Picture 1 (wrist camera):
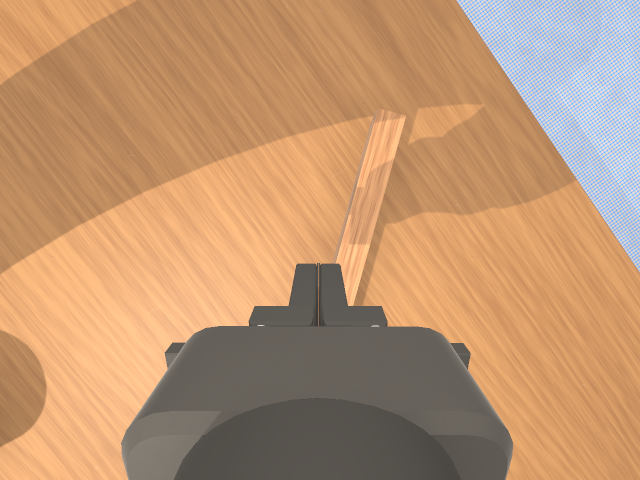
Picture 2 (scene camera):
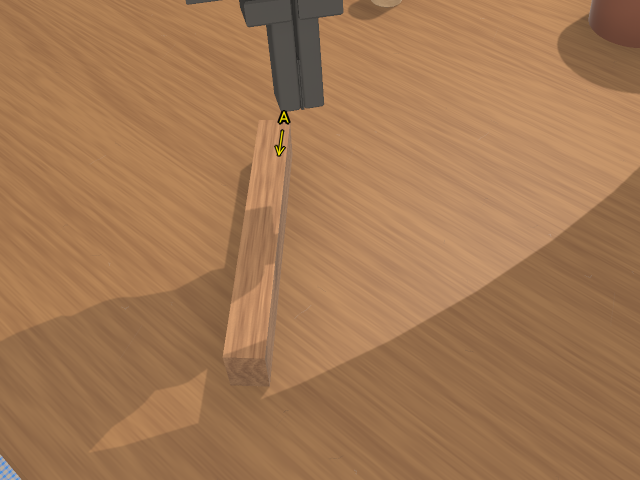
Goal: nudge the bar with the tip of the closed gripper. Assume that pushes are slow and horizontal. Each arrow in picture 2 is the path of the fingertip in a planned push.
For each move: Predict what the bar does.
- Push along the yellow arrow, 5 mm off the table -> It slides along with almost no turn.
